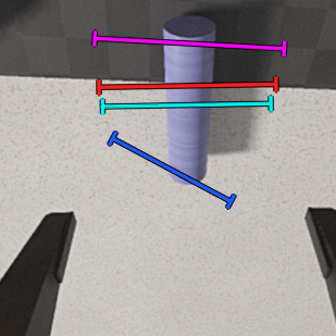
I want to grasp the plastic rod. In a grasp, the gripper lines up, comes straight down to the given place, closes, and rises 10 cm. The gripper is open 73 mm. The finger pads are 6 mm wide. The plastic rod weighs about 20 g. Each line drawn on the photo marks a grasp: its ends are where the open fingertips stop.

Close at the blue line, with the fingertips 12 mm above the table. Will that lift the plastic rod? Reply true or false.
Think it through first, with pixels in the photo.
Open fingertips: (112, 138) and (230, 201)
Way in: clear.
The fingers overlap it by 7 mm from their tips.
They meet a corner or a slope.
That's too steep for friction to hold.
Answer: false
